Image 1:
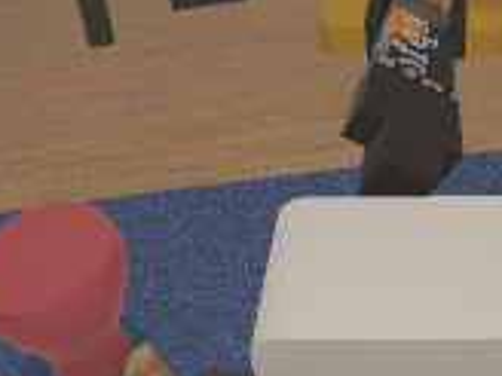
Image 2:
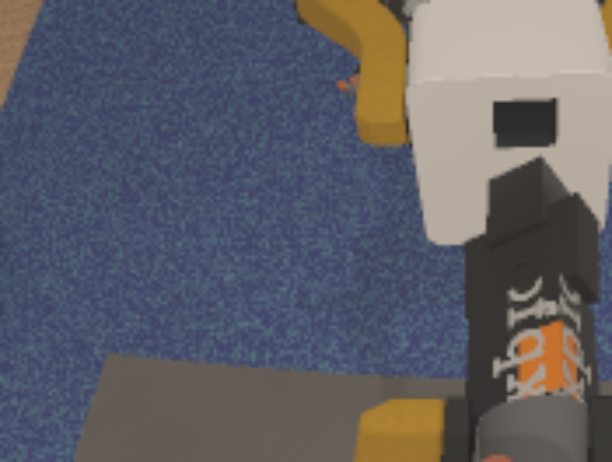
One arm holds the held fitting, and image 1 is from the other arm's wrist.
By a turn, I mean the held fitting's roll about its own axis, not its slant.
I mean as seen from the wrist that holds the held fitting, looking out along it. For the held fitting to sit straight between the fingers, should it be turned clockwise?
yes
